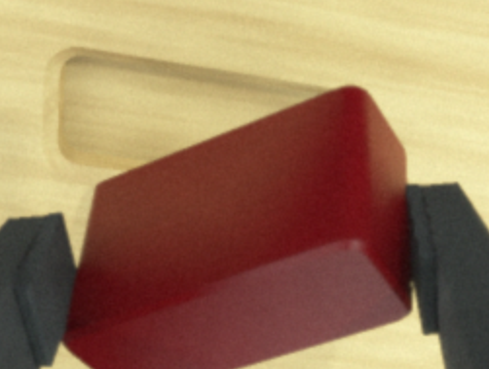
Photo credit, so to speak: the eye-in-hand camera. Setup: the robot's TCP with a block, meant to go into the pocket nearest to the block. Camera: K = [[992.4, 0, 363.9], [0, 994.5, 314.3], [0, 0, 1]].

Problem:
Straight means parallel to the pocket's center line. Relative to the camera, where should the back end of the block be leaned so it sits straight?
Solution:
Toward the camera
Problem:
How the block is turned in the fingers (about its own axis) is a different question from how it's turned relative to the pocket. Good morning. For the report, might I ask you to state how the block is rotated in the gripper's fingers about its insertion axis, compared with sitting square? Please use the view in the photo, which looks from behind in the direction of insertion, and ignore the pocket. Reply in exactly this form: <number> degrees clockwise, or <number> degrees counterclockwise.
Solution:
24 degrees counterclockwise
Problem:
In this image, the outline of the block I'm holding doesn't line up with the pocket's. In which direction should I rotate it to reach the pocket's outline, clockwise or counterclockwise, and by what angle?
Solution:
Clockwise, 38°.
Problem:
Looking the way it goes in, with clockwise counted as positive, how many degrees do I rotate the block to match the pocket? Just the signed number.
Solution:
+38
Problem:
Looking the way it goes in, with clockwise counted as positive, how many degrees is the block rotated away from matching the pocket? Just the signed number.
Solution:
-38
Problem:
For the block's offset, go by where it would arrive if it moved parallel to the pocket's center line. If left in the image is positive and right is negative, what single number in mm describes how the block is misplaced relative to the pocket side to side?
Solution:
-6.4 mm
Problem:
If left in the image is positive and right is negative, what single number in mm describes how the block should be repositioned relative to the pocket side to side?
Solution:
+6.4 mm
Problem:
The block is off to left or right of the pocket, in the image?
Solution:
Right
